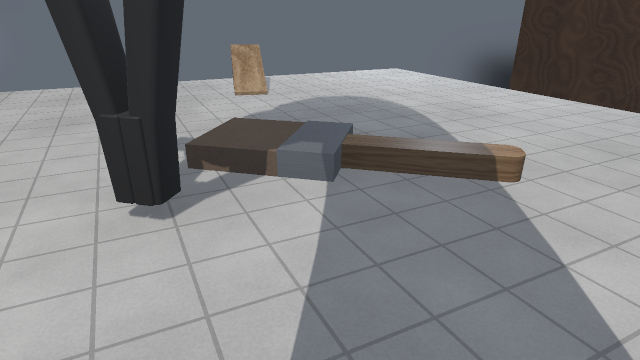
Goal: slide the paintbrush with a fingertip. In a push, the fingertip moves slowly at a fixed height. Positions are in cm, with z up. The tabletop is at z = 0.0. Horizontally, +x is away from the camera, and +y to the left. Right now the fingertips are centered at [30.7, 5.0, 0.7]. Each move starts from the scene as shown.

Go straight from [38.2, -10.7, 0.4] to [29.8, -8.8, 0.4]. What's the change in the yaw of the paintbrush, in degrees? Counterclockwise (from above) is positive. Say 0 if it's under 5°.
-33

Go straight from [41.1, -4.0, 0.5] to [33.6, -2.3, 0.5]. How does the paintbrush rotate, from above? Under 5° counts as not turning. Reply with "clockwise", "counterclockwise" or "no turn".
clockwise

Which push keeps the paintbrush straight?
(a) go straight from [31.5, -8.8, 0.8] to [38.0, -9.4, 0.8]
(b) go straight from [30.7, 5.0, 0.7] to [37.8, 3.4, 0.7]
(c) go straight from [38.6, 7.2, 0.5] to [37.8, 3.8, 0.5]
(c)

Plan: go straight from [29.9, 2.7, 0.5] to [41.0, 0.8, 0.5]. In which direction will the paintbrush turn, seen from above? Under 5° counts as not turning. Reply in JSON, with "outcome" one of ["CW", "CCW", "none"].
{"outcome": "CW"}

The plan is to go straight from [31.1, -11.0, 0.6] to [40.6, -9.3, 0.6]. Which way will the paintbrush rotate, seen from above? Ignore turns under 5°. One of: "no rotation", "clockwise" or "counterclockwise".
counterclockwise

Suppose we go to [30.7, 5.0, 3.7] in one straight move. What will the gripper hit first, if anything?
Nothing
